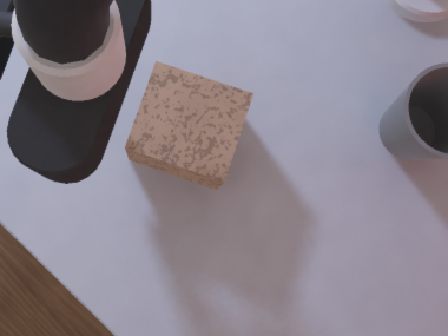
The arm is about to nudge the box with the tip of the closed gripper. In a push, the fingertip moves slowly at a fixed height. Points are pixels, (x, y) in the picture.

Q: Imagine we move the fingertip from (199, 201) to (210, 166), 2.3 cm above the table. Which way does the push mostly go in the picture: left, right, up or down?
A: up

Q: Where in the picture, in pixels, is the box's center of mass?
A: (187, 128)

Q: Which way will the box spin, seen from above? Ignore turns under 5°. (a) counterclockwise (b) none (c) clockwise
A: a
